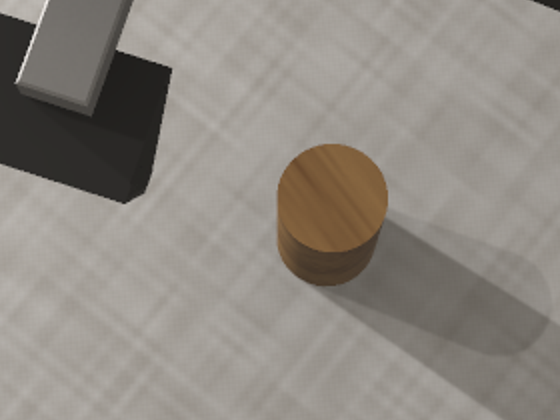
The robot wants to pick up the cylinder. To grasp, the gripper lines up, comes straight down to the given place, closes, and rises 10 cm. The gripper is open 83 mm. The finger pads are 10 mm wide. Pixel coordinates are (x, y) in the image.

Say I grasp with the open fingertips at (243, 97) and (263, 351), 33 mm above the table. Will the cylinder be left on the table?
Yes.
